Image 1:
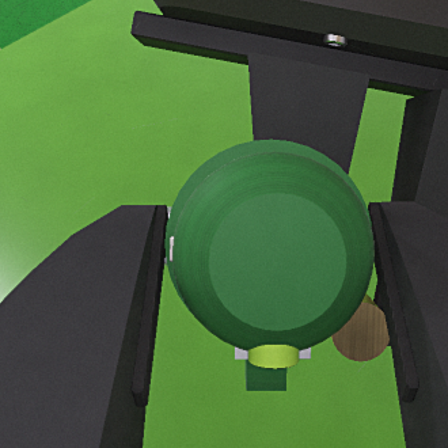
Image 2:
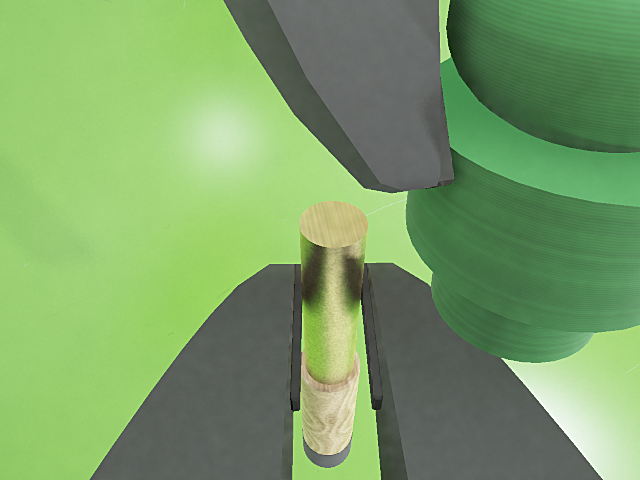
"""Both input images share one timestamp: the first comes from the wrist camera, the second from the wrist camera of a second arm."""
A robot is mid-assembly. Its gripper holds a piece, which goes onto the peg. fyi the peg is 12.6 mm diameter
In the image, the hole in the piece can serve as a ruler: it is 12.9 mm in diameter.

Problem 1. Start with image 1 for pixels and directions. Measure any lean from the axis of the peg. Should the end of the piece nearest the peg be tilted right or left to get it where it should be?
right
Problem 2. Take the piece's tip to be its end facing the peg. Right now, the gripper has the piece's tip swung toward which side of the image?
Left
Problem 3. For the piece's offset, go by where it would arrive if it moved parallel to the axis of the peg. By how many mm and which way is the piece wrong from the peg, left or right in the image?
21.5 mm left
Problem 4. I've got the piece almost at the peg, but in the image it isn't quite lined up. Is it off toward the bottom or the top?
top
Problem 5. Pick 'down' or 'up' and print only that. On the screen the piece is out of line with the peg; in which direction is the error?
up
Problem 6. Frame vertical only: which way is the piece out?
Toward the top
